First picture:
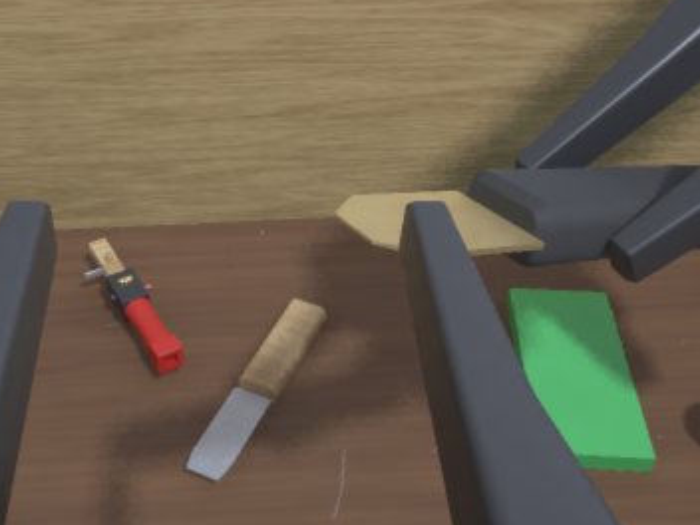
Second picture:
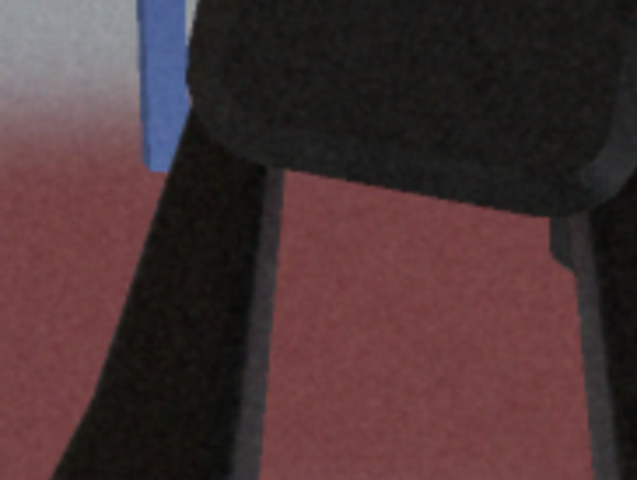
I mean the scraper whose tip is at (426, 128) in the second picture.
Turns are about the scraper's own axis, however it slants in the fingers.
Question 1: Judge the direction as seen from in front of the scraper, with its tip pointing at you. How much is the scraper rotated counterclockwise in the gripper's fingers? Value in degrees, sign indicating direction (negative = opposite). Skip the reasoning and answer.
11
